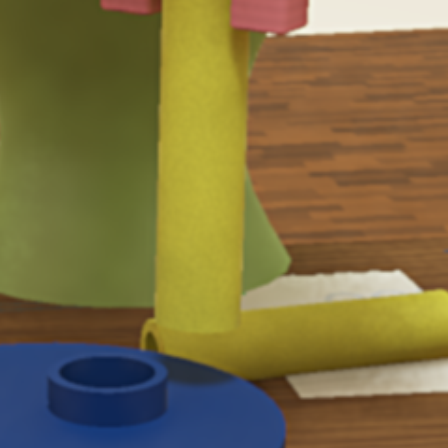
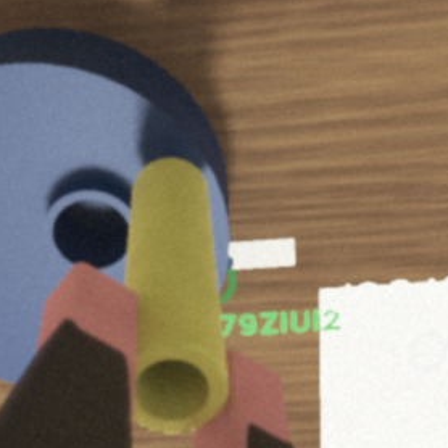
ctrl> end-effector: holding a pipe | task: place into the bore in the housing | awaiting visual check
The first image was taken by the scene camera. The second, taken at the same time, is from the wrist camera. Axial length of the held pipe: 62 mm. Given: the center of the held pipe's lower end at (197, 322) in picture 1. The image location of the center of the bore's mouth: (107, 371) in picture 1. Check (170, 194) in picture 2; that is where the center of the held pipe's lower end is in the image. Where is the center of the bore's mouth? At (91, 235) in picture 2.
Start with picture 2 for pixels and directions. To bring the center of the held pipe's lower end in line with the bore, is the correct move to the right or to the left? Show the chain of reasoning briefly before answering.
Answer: Leading end at (170, 194), bore at (91, 235)
Gap along the axis ≈ 4.4 mm
Pushed straight in, it lands at (171, 183)
Its miss has a component of 70.4 px to the right
Scale that way ≈ 5.3 px/mm
Offset = 70.4 / 5.3 = 13.3 mm
Final answer: Left
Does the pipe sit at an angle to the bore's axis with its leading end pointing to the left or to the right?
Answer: Left
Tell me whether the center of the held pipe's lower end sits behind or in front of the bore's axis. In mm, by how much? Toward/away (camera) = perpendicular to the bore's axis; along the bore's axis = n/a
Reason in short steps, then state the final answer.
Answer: Picture 2: leading end at (170, 194), bore at (91, 235)
Picture 1: leading end at (197, 322), bore at (107, 371)
Let g be the gap along the axis, d the offset away from picture 2's camera, and s the offset to the right in picture 2
s ≈ 13.3 mm
In picture 2 it looks -10.5 mm out along the axis: 0.5 g + 0.87 d - 0.07 s = -10.5
In picture 1 it looks 8.1 mm out along the axis: 0.94 g - 0.33 d - 0.04 s = 8.1
Solving: g = 4.4 mm, d = -13.5 mm
Final answer: In front, 13.5 mm
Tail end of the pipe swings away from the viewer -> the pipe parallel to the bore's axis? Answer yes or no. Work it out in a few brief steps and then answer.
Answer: Leading end at (170, 194)
50 mm back along its center line: (171, 339)
If it were straight, that would be at (155, 359)
The difference has a component of 21.7 px toward the viewer
At about 6.01 px/mm, that's 21.7 / 6.01 = 3.6 mm
Its tail end leans asin(3.6 / 50) = 4° that way, so its leading end points away from the viewer
Final answer: Yes
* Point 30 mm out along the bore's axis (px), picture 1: (103, 188)
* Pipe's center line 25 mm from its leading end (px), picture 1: (201, 171)
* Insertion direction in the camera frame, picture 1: [0.05, 0.98, 0.19]
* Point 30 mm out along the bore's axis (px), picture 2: (71, 323)
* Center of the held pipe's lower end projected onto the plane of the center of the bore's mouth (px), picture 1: (197, 347)
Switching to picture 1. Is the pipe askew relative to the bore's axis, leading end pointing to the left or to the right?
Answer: Left
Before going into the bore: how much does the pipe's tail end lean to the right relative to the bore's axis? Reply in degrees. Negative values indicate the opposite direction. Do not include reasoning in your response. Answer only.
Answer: 2
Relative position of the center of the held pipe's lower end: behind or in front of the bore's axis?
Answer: Behind
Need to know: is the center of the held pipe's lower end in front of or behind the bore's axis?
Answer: Behind
